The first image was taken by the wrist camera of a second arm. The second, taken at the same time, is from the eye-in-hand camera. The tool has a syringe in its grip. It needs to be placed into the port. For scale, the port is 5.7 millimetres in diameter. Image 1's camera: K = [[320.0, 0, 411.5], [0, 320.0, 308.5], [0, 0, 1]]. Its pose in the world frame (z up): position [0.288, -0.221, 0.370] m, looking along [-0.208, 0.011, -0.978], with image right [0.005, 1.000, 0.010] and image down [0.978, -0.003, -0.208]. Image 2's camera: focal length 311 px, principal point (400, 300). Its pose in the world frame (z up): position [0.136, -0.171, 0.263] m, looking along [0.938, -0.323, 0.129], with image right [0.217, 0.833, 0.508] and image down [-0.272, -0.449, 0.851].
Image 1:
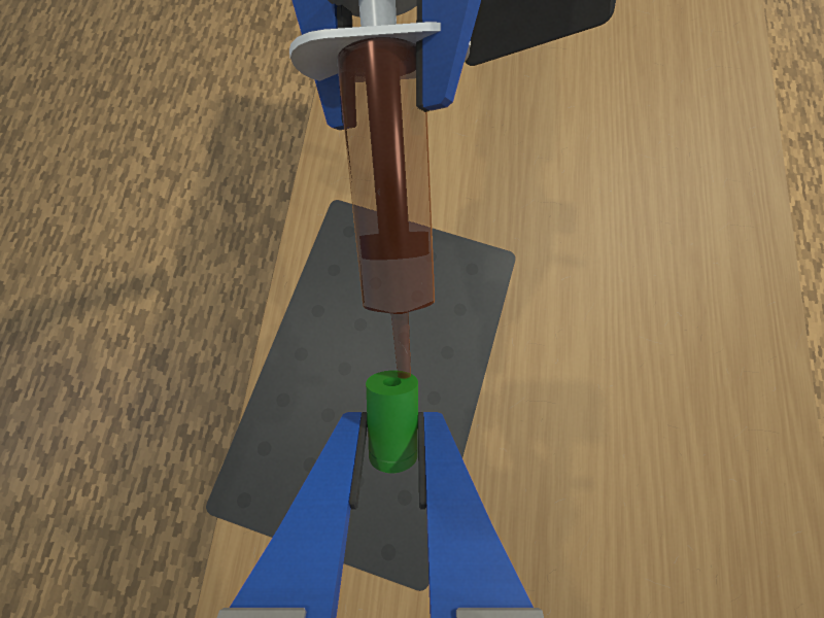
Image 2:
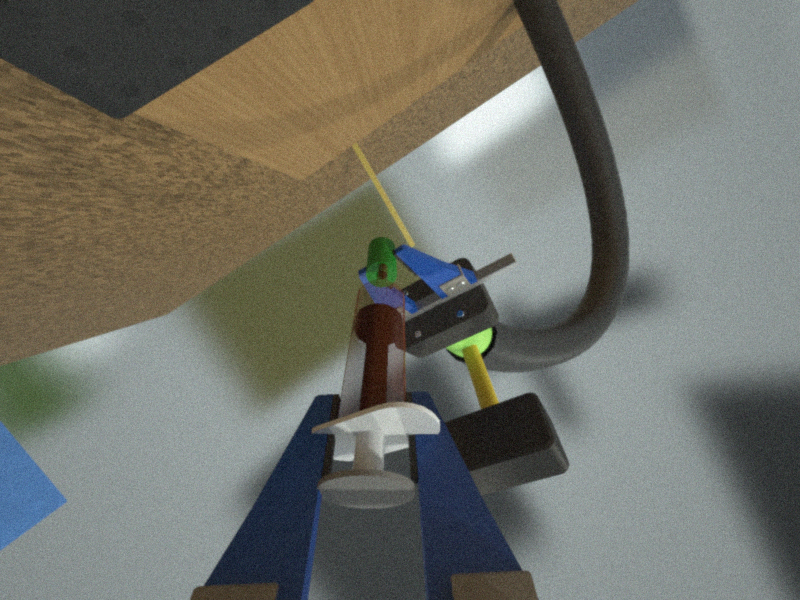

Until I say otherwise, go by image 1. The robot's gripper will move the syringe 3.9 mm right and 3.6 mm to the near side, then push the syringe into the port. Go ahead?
Not yet. That move goes the wrong way. Swing the syringe's tail end 3° right, pivoting on its tip. Shift the syringe 3.9 mm left and 3.6 mm to the near side. Then guide it straight in.
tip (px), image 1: (404, 375)
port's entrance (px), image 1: (392, 381)
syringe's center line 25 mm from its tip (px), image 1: (398, 300)
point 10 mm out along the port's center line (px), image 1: (391, 351)
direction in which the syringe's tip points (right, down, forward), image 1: [0.06, 0.96, 0.27]
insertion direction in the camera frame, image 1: [0.00, 0.97, 0.26]
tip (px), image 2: (383, 266)
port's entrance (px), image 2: (381, 274)
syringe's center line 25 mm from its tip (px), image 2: (380, 299)
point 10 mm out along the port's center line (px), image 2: (381, 286)
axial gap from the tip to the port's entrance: 0.3 mm
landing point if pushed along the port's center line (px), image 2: (383, 266)
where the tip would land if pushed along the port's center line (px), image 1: (404, 376)
